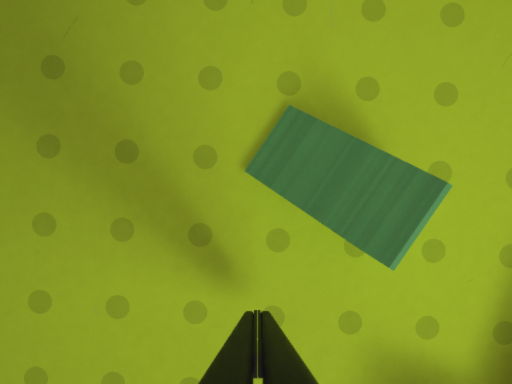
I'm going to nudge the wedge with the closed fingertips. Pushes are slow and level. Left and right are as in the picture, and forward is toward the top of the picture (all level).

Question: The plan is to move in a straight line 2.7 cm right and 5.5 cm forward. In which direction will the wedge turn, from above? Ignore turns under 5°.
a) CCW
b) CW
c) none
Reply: b
